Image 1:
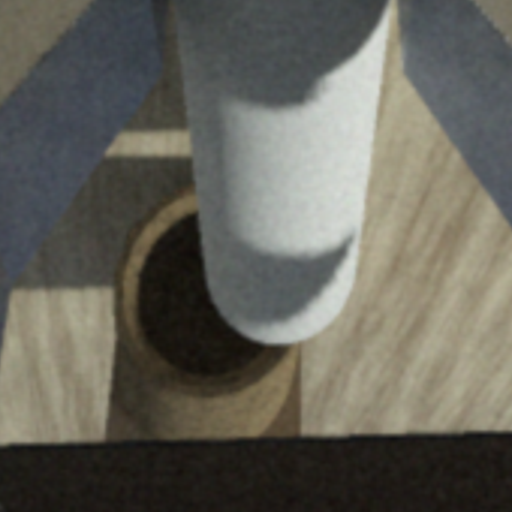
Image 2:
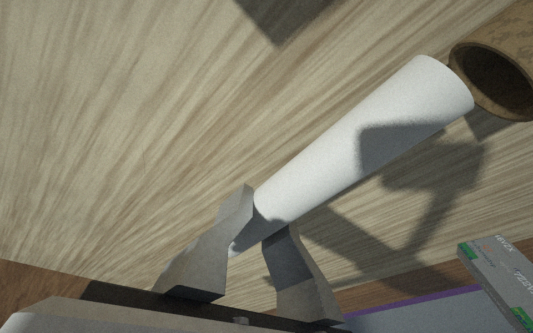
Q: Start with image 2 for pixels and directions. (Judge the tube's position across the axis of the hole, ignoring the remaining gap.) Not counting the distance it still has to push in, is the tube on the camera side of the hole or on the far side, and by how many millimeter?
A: On the camera side, 7 mm.

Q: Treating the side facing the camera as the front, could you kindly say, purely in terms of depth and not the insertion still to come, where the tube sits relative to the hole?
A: In front of it

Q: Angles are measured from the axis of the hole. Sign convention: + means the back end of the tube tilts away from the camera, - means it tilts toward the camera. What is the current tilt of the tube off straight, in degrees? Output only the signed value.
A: +2

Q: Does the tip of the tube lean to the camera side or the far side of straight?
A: It leans to the camera side, by 2°.

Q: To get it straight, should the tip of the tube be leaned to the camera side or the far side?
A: Lean it 2° to the far side.

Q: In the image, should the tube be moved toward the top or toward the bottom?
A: Bottom

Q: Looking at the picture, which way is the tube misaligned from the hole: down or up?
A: Up

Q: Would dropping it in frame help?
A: Yes

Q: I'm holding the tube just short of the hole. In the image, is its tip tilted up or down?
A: Up

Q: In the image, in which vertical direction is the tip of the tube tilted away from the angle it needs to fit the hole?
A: Up

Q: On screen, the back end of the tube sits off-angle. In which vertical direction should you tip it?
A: Up
